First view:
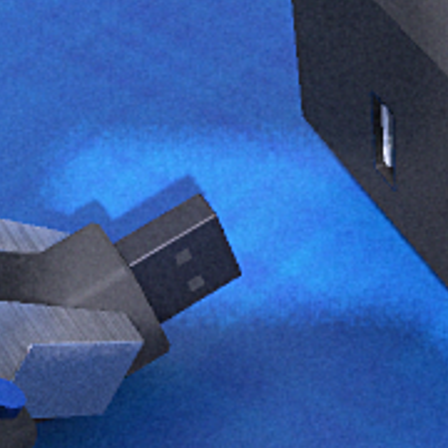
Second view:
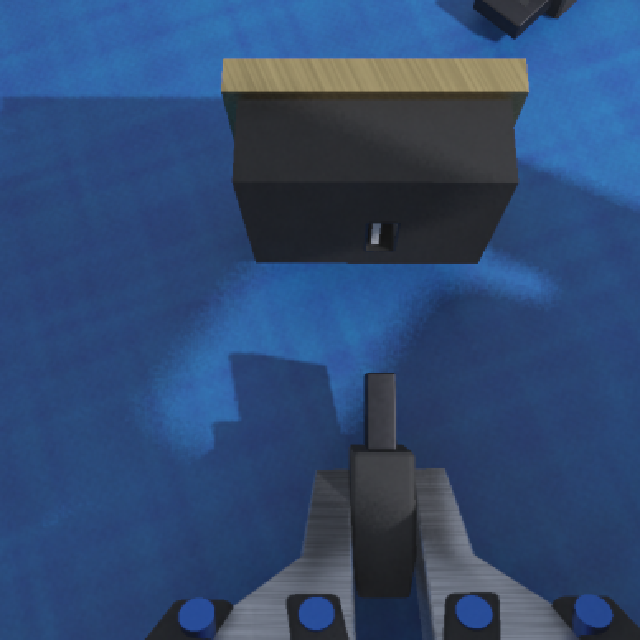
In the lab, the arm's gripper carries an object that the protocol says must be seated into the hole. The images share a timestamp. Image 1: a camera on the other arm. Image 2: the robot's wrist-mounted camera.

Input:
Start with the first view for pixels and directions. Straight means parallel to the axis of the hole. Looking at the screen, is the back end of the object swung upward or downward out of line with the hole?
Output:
downward
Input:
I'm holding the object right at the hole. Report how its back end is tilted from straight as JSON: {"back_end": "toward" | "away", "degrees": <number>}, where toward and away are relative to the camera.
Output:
{"back_end": "away", "degrees": 8}
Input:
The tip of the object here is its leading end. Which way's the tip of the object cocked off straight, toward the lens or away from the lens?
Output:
Toward
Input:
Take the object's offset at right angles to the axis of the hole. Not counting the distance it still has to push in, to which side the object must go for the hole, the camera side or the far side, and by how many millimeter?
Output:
To the camera side, 3.5 mm.
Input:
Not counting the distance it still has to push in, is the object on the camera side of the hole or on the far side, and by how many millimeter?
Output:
On the far side, 3.5 mm.
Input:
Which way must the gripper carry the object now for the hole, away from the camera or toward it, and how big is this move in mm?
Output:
Toward the camera, 3.5 mm.
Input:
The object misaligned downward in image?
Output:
Yes
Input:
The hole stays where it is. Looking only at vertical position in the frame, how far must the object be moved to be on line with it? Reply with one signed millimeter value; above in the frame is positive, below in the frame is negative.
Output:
+2.7 mm
